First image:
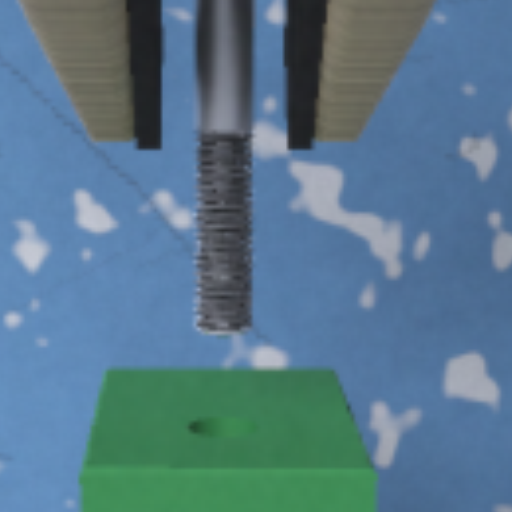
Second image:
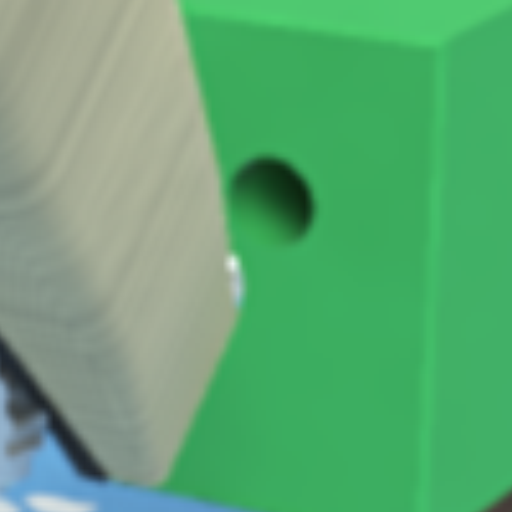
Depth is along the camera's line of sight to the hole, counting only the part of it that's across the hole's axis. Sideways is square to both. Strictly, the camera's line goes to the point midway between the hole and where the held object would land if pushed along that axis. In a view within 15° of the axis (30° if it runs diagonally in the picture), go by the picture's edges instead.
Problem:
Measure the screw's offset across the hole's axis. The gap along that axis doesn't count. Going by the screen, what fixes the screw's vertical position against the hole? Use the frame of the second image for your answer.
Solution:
Bring it higher
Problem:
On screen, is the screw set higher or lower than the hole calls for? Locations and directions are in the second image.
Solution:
lower
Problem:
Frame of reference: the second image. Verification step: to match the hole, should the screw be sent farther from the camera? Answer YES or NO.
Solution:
NO
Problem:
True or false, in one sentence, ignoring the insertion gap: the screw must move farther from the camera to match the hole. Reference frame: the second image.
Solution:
False, it must not move farther from the camera.
